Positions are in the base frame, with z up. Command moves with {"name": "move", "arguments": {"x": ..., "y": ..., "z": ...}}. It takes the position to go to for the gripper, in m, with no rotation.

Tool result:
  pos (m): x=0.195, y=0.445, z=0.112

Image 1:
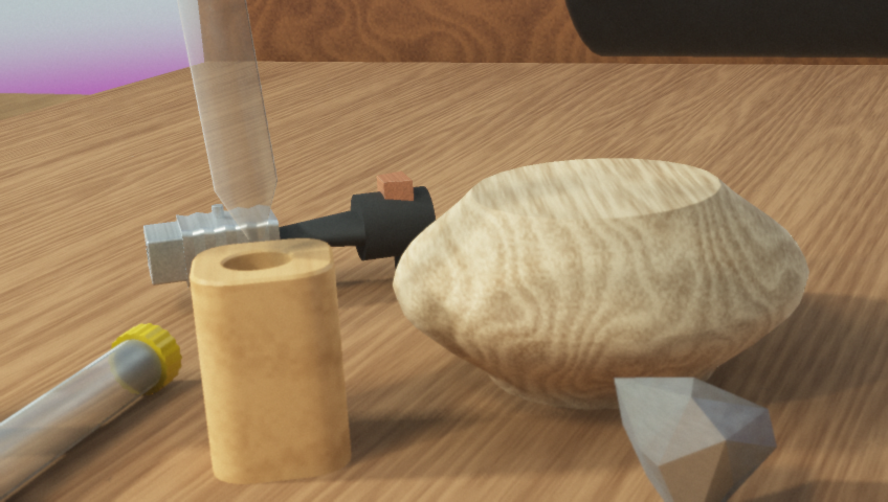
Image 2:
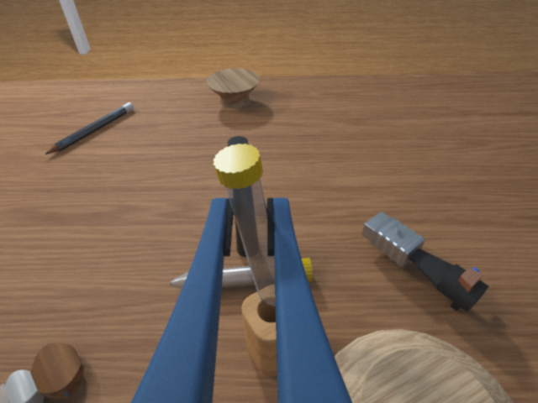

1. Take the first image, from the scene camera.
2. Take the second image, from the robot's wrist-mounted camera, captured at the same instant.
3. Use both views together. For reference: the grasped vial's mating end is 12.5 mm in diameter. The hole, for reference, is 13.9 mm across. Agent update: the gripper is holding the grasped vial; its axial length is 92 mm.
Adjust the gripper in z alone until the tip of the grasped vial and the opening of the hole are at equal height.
{"name": "move", "arguments": {"x": 0.195, "y": 0.445, "z": 0.108}}
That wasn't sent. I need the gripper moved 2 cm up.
{"name": "move", "arguments": {"x": 0.195, "y": 0.445, "z": 0.132}}
